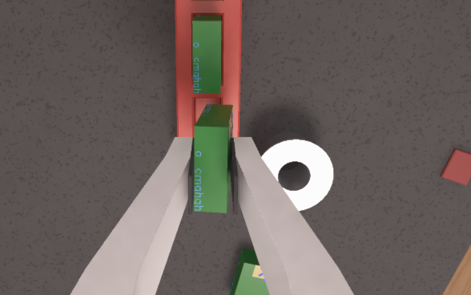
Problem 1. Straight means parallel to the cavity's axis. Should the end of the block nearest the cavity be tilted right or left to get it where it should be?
left
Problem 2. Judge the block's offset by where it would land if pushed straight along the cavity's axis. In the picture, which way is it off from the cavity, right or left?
right
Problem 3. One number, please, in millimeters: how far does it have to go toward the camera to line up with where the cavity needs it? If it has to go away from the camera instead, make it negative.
-2.0 mm
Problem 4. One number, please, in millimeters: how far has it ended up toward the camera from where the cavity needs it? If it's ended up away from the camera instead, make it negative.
+2.0 mm
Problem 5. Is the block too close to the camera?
Yes.
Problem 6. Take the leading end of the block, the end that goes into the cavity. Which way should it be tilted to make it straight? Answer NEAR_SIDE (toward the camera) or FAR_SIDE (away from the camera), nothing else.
NEAR_SIDE
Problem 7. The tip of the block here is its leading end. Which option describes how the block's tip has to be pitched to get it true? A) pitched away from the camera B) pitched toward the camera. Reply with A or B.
B
